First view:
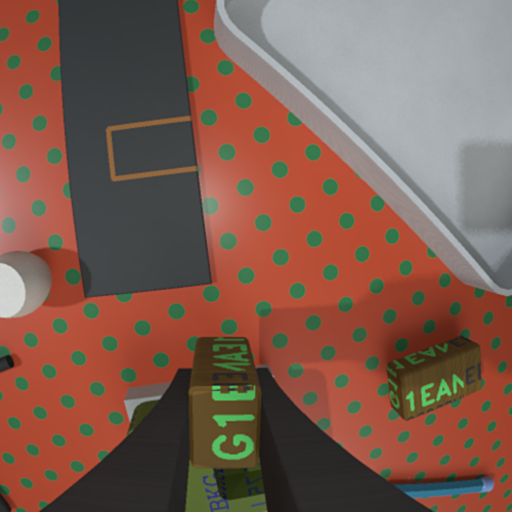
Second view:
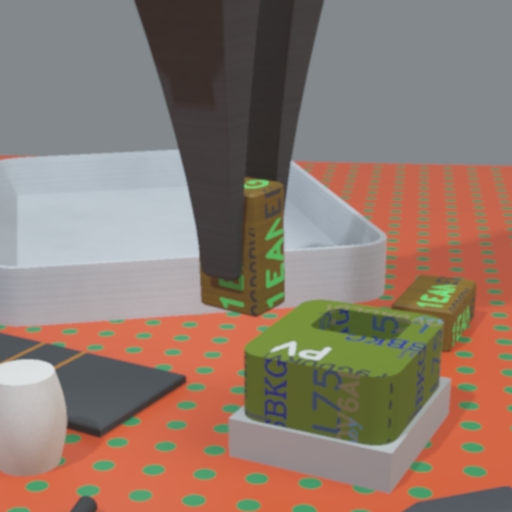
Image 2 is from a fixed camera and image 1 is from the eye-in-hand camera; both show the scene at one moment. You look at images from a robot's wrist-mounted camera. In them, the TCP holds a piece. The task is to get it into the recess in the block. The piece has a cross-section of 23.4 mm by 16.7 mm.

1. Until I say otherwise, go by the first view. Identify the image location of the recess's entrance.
[243, 469]
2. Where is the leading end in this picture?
[222, 370]
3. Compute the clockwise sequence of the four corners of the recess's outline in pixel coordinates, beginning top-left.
[206, 443], [266, 432], [276, 491], [221, 501]
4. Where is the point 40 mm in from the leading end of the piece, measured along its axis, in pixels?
[224, 431]
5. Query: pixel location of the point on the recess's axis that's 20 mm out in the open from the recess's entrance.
[249, 502]
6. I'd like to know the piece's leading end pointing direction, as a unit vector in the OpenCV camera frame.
[0.00, 0.00, 1.00]
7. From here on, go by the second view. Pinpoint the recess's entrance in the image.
[361, 323]
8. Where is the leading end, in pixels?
[242, 303]
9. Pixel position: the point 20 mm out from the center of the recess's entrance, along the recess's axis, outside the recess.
[363, 261]
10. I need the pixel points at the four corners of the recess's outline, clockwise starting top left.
[307, 327], [332, 307], [415, 319], [393, 341]
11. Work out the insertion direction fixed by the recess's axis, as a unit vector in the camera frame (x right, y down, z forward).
[0.02, 0.94, 0.35]
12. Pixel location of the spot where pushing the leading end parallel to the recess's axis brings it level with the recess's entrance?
[242, 305]
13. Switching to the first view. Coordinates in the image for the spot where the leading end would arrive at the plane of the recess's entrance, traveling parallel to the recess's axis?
[222, 369]
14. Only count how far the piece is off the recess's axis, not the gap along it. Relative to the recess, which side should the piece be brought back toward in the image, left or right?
Right
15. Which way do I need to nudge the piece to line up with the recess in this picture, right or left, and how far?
Right, 1 mm
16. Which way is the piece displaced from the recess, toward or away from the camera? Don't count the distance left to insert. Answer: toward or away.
toward
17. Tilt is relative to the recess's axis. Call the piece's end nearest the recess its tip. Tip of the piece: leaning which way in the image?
Right
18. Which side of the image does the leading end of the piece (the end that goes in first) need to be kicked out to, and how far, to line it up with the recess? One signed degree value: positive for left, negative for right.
2.4°
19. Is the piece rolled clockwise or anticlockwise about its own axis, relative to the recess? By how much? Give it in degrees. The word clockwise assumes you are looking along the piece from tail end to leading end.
clockwise, 10.4°
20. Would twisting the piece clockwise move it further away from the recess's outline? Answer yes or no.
Yes
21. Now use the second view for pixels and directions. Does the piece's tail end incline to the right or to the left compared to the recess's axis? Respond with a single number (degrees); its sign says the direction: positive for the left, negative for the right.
1.4
